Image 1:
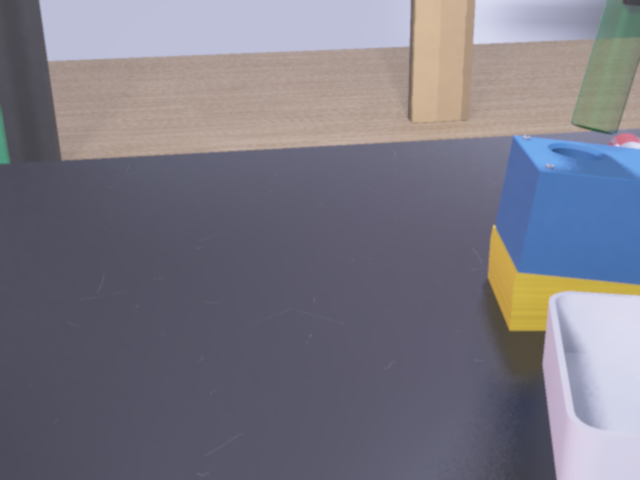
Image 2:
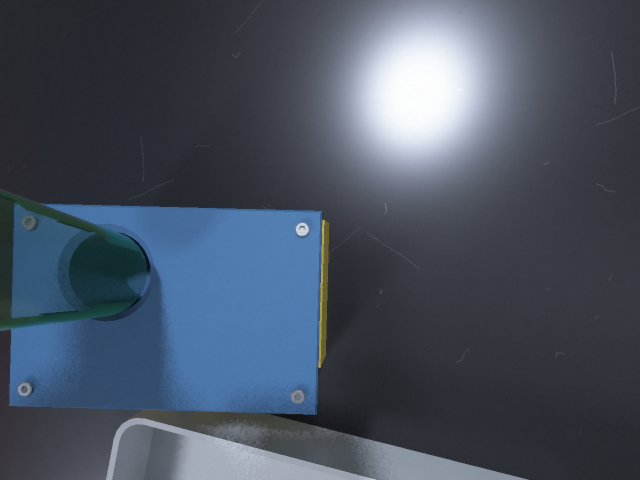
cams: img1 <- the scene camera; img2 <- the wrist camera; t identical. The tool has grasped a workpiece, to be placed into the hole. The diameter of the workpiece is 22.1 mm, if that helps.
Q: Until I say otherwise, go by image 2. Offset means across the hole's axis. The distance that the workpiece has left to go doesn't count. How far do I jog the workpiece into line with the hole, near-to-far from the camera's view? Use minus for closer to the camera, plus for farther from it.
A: +5.6 mm
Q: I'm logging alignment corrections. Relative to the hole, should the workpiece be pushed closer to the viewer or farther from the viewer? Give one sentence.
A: It should be pushed farther from the viewer.
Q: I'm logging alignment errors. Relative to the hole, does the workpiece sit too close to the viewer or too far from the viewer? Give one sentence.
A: It sits too close to the viewer.
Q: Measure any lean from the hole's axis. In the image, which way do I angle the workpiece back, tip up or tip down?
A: Tip up
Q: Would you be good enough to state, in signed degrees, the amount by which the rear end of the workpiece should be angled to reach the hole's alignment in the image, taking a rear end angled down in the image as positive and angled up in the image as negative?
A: +5°
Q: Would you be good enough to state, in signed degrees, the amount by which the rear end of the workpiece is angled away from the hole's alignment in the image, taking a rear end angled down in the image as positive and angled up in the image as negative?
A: -5°
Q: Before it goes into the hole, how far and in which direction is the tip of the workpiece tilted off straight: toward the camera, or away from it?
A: 7° away from the camera
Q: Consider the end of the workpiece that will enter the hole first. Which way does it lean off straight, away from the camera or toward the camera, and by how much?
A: Away from the camera, 7°
